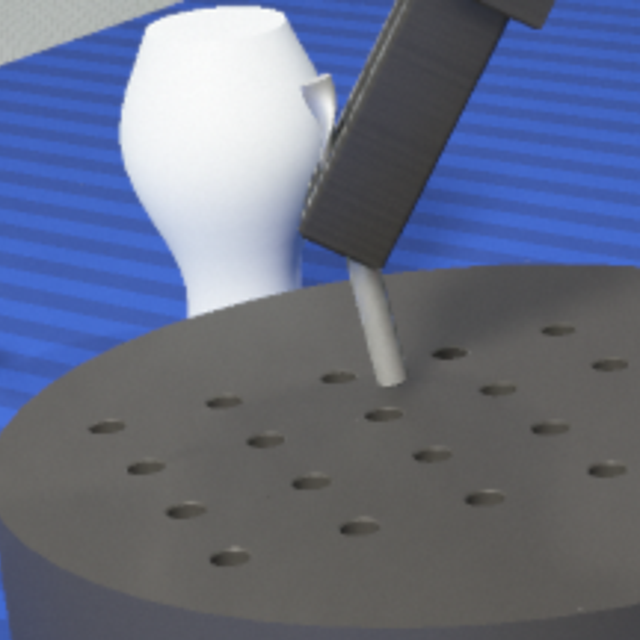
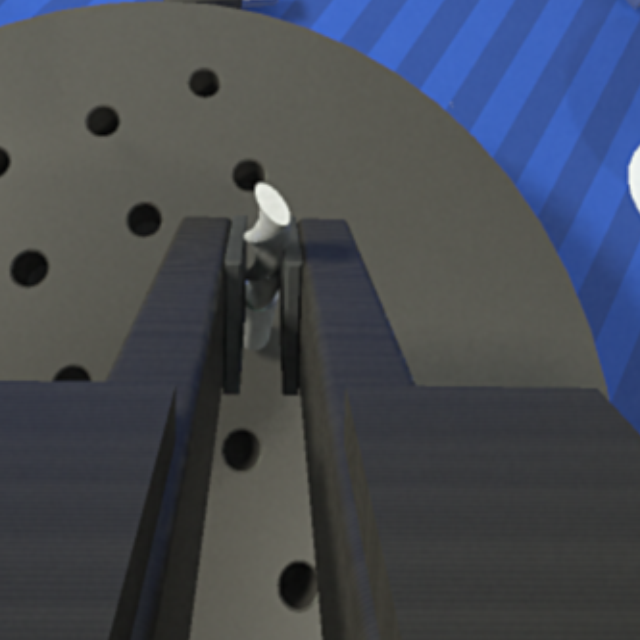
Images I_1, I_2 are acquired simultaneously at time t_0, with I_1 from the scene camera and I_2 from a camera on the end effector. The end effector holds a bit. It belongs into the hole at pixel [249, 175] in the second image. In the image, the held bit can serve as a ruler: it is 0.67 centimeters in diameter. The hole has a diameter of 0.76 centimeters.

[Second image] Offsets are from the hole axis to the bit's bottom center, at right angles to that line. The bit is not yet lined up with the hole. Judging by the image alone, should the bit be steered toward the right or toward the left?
Toward the left
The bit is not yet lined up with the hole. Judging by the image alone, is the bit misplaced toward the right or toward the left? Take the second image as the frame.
Toward the right
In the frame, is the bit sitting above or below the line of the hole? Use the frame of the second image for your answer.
Below
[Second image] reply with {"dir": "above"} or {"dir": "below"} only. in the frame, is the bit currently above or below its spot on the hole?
{"dir": "below"}
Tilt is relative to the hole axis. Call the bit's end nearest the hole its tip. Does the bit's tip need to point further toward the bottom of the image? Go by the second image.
No
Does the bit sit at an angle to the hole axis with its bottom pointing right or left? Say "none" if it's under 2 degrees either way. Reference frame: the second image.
Right
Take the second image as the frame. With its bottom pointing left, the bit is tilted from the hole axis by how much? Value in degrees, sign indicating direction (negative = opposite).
-3.5
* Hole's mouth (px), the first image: [224, 401]
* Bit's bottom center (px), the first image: [393, 381]
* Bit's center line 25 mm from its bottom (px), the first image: [365, 273]
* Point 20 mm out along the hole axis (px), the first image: [214, 311]
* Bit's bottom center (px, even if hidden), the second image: [253, 335]
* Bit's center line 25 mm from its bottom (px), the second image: [258, 300]
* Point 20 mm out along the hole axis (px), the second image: [258, 146]
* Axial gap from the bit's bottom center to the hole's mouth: 2.0 mm
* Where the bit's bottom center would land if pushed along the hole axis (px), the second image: [252, 335]
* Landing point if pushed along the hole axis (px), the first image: [394, 390]
